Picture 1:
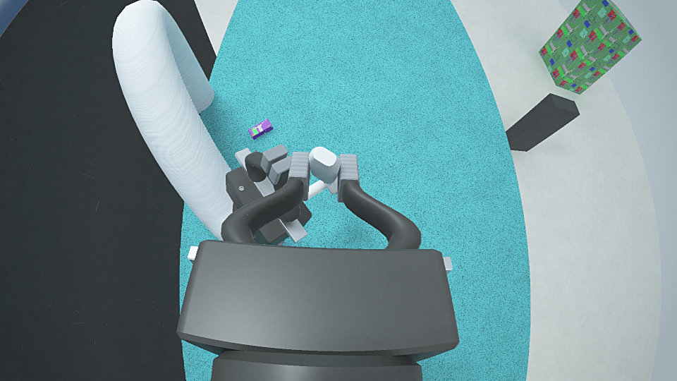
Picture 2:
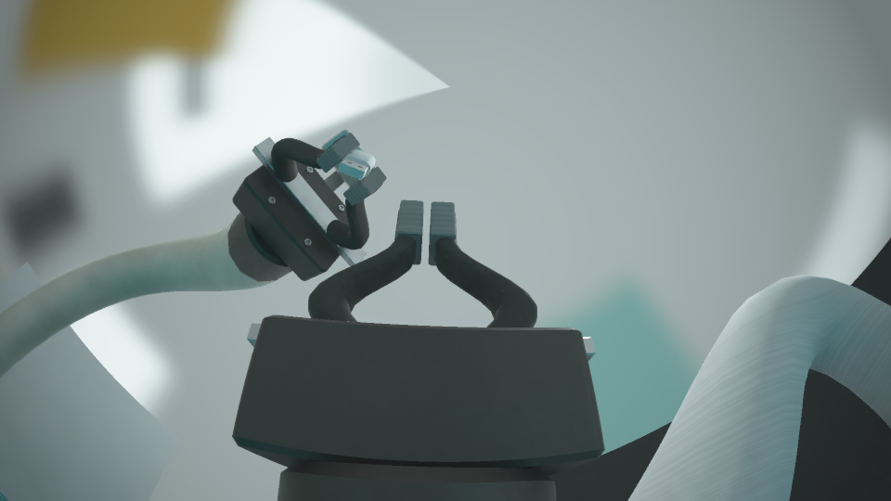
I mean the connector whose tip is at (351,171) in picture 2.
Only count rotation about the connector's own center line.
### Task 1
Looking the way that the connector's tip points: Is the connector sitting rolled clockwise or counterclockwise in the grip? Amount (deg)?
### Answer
30 degrees clockwise

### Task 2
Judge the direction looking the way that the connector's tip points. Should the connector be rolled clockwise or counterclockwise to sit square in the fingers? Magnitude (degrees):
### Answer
30 degrees counterclockwise
